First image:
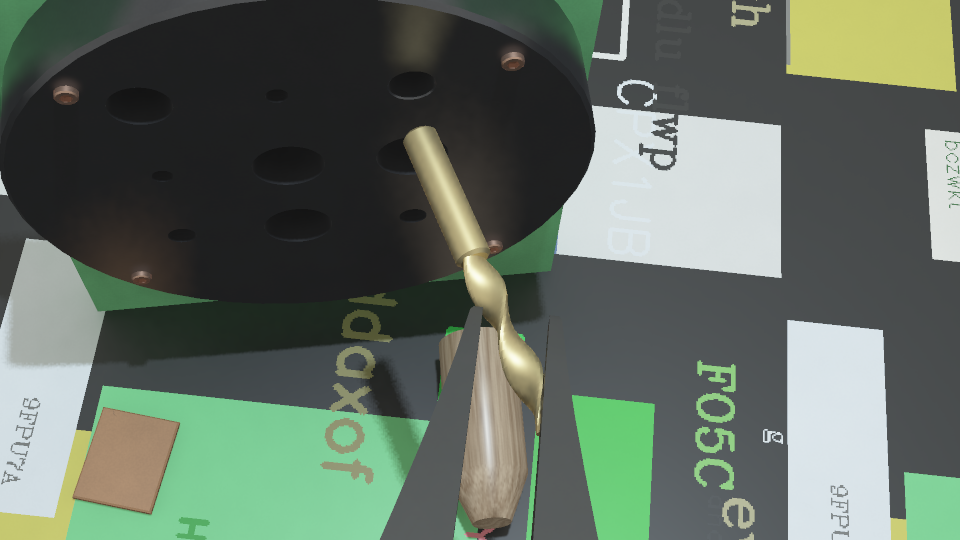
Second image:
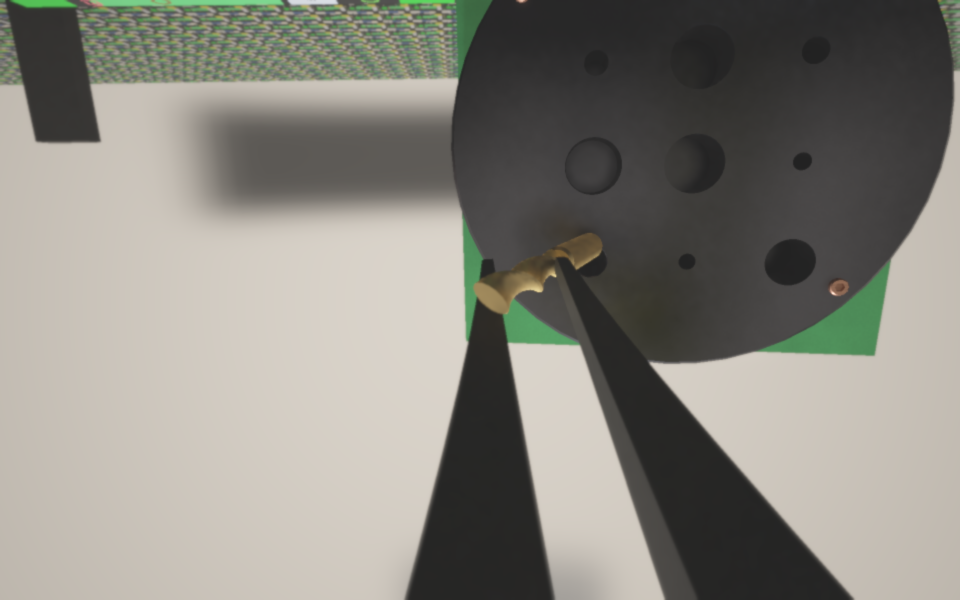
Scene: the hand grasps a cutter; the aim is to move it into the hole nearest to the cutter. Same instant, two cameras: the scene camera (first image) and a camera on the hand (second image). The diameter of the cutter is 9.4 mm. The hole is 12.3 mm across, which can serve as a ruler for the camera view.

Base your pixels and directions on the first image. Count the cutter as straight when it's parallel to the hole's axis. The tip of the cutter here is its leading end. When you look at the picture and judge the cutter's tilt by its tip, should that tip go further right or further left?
The tip should go further right.

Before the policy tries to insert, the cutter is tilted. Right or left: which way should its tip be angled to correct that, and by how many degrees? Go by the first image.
Right, 15 degrees

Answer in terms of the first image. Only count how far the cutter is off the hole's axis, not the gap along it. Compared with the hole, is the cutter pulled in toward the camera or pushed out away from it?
Pushed out

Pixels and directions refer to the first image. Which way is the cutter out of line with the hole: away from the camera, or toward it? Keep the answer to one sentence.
It is out of line away from the camera.

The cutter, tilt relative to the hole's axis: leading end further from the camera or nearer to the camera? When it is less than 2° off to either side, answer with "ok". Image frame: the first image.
ok

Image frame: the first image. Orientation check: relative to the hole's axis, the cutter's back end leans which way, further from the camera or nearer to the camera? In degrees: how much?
1° further
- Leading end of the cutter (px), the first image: (418, 134)
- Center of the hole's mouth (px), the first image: (411, 85)
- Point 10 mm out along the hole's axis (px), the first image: (415, 117)
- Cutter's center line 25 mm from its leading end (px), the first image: (452, 211)
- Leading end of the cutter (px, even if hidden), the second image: (589, 245)
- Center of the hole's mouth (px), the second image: (590, 261)
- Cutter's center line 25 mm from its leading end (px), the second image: (571, 255)
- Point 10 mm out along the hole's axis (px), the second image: (591, 265)
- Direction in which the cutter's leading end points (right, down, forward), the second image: [0.42, -0.22, 0.88]
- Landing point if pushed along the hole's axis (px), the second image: (589, 241)
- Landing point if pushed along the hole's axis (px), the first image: (414, 101)
